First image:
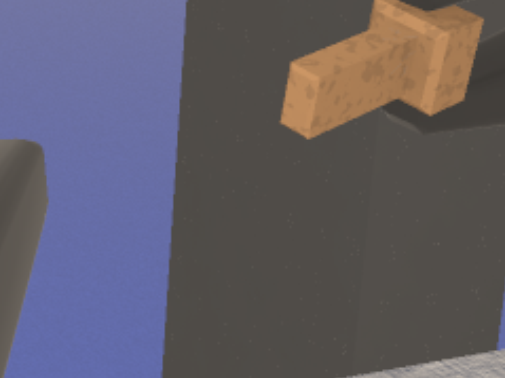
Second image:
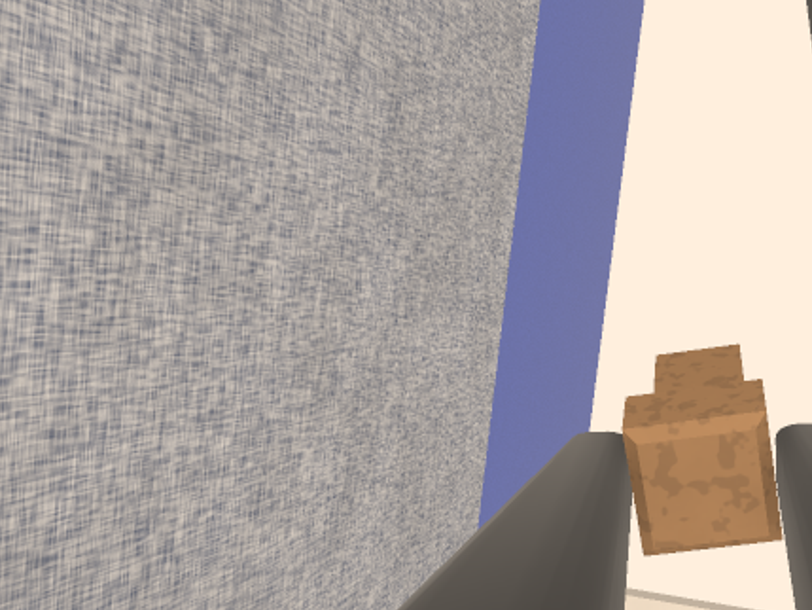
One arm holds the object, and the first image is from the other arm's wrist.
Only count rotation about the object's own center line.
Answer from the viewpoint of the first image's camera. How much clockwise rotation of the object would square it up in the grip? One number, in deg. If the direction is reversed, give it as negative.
-6

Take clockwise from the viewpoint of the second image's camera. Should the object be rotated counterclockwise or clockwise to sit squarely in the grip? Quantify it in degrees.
6 degrees clockwise

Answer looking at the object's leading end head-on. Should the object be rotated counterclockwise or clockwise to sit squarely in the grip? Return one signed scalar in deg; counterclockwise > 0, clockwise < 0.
6

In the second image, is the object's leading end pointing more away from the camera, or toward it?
away
